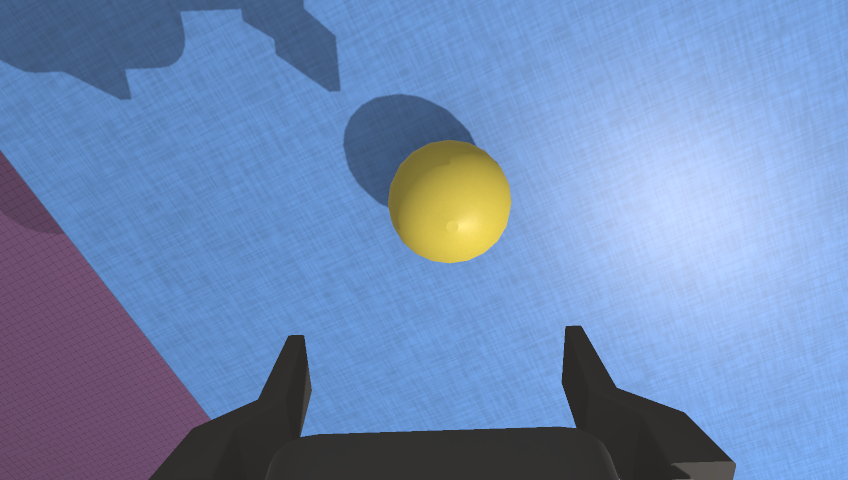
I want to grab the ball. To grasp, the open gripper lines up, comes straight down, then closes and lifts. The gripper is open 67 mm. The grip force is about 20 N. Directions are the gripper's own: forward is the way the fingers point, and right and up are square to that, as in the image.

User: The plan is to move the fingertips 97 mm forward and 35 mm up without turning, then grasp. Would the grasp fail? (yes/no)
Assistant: yes
